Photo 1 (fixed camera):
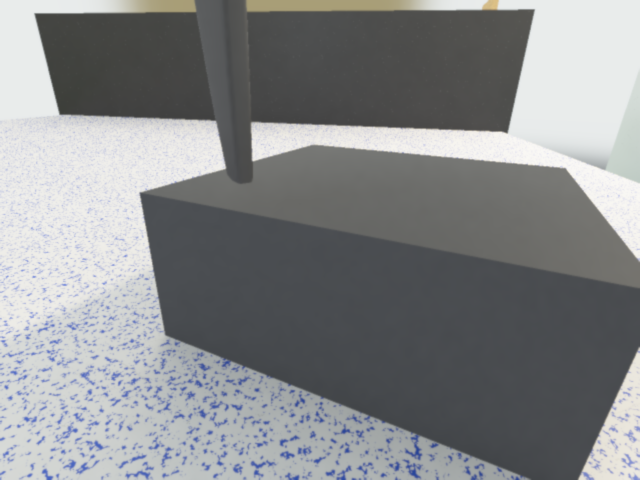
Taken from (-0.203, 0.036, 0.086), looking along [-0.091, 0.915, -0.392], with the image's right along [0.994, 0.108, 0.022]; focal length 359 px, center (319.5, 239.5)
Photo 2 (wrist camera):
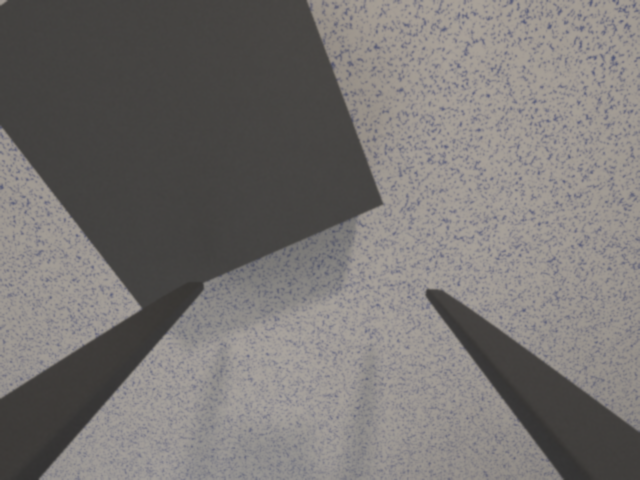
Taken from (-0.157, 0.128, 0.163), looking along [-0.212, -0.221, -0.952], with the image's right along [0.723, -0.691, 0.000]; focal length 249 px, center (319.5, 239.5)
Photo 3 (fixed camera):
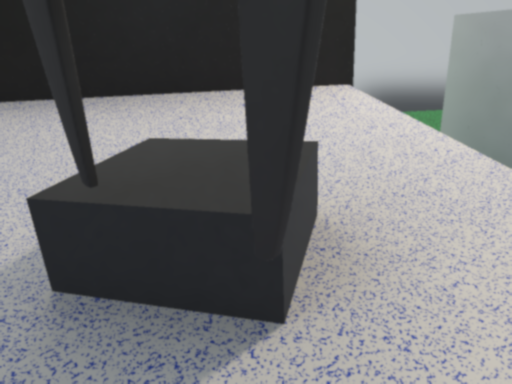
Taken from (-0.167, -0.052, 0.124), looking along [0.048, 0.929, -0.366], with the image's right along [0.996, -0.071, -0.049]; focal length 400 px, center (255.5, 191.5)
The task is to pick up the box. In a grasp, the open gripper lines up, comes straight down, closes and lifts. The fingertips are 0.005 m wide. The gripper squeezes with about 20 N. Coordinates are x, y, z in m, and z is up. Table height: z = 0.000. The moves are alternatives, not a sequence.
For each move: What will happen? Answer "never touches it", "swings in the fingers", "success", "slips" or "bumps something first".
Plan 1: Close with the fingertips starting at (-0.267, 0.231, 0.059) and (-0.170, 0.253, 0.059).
never touches it
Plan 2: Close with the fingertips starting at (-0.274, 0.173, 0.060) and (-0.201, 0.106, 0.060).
never touches it
